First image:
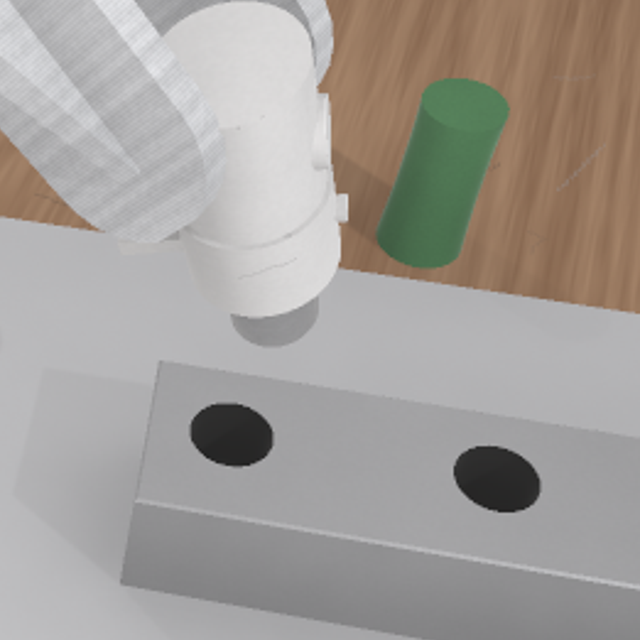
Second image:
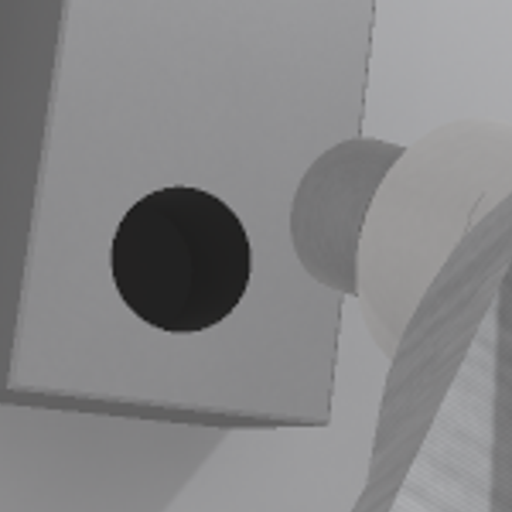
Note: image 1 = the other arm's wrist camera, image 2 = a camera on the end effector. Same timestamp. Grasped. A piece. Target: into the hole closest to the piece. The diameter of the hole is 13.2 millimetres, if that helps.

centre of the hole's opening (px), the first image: (231, 434)
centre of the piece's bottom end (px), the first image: (275, 312)
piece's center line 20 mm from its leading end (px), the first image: (258, 226)
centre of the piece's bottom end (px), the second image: (351, 212)
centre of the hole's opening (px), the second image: (182, 259)
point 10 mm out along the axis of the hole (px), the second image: (227, 249)
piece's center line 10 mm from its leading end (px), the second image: (430, 238)
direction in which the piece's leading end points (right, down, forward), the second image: [-0.71, -0.17, 0.68]
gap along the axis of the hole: 29.2 mm
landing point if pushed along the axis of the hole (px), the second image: (205, 244)
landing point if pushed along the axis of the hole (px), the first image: (241, 445)
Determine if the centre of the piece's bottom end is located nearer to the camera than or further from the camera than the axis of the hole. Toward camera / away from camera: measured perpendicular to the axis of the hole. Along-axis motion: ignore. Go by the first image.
nearer
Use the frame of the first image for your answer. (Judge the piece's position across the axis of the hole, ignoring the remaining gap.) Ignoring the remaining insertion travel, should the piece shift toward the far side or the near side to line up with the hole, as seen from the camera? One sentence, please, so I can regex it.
It should shift toward the far side.
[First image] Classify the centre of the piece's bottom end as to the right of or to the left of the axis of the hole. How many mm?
1.8 mm right
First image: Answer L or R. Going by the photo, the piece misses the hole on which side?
R
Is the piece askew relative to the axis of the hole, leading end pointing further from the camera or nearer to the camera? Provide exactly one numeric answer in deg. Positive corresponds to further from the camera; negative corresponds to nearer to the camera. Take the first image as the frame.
15
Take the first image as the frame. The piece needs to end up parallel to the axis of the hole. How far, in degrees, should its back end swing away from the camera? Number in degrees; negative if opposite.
15
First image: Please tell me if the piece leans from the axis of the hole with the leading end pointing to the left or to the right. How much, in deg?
14° right
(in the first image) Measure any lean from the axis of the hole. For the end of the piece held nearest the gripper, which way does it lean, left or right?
left
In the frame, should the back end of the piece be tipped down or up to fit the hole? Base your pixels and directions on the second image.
up
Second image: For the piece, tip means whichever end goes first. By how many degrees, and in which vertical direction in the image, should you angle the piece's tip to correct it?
19° down
